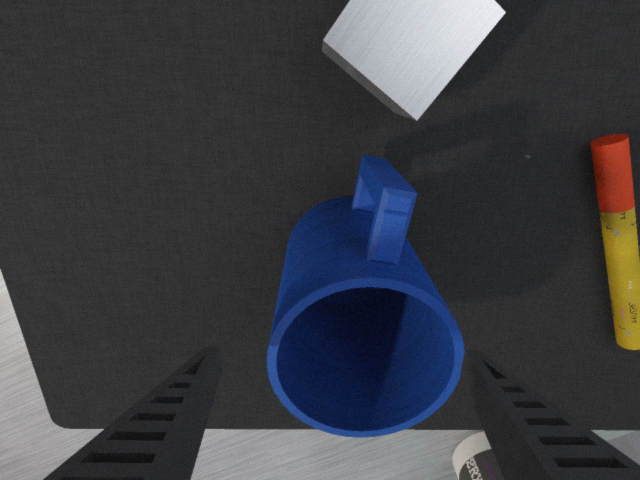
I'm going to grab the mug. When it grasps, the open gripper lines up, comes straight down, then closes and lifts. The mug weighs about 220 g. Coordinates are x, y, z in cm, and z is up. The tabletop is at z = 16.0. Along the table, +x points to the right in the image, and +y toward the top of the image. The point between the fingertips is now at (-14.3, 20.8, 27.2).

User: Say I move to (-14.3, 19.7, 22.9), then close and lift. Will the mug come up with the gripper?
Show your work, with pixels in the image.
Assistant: Open fingertips: (245, 315) and (424, 317)
Their height above the table: 6.9 cm
Way in: a finger hits the mug at (461, 354).
Answer: No

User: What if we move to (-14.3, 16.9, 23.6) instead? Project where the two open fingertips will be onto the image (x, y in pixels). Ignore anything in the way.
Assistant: (247, 374) and (422, 377)

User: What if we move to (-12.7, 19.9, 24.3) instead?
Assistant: (279, 329) and (474, 332)

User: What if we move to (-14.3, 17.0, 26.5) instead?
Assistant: (234, 426) and (442, 429)

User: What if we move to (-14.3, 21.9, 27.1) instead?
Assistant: (219, 329) and (466, 333)
